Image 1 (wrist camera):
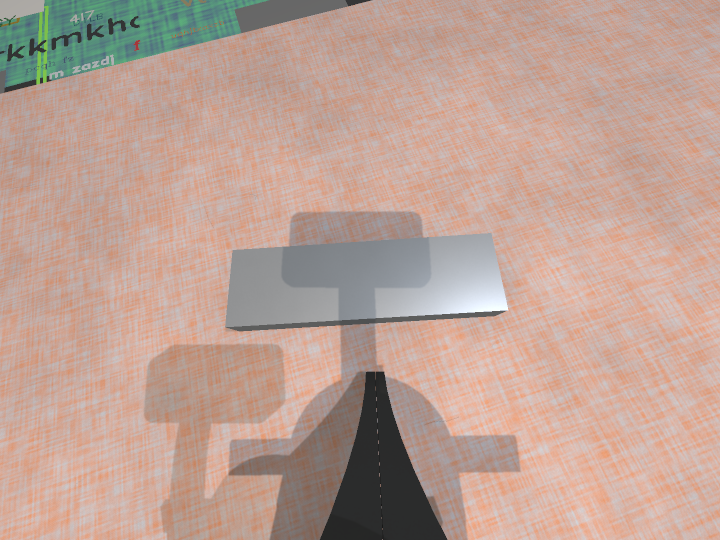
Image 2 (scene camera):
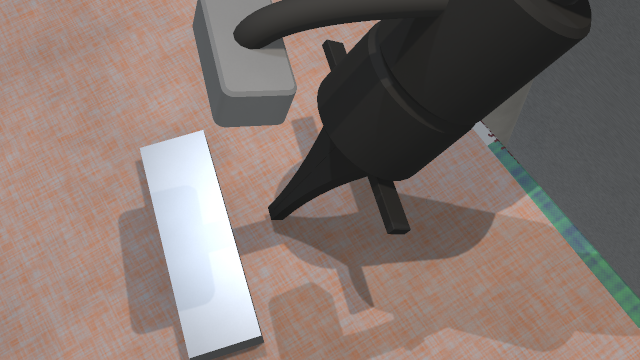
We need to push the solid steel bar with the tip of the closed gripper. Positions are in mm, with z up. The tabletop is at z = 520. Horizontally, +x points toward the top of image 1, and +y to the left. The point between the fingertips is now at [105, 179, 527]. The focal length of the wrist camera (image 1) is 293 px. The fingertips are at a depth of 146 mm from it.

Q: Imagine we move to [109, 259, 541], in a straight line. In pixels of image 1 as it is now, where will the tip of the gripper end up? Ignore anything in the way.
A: [204, 369]

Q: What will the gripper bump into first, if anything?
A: Nothing
